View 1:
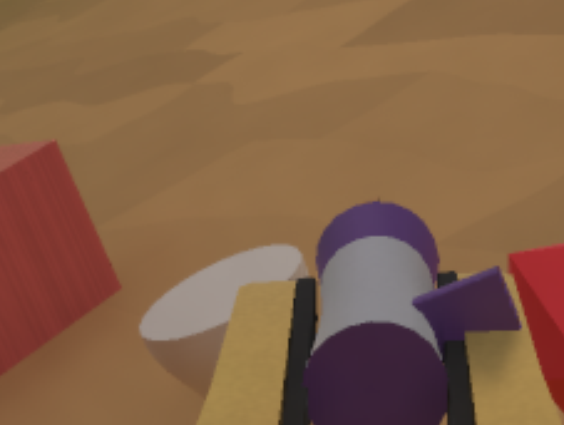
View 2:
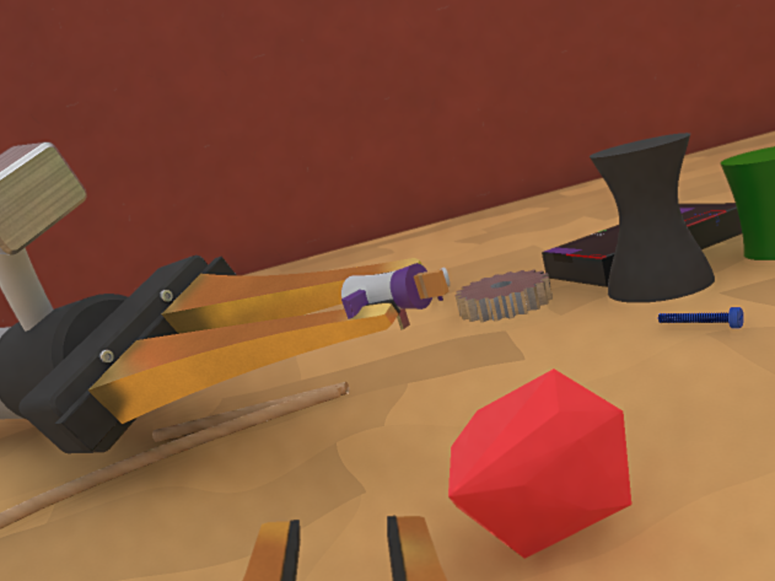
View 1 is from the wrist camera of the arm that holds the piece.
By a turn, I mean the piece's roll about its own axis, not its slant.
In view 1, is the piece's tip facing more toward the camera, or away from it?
away

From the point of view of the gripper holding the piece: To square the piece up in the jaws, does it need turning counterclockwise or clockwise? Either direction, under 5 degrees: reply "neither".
clockwise
